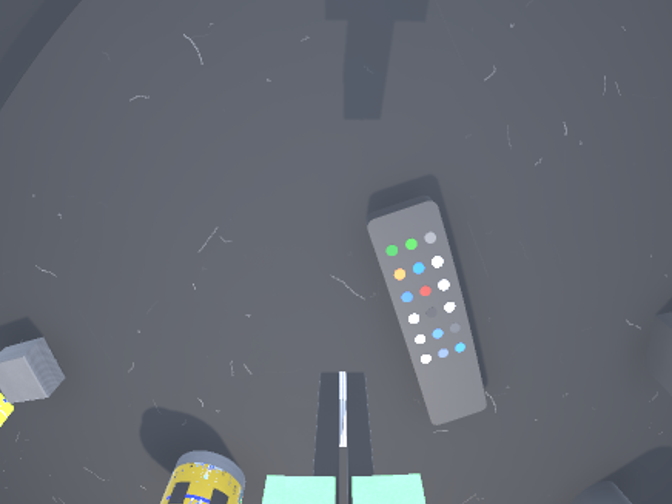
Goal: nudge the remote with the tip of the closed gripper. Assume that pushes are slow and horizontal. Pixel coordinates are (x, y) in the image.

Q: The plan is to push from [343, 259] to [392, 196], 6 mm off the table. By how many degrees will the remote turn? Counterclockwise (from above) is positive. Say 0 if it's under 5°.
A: -13

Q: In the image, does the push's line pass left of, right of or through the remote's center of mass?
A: Left of it

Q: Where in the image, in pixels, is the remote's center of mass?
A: [433, 322]

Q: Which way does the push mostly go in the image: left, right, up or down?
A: up
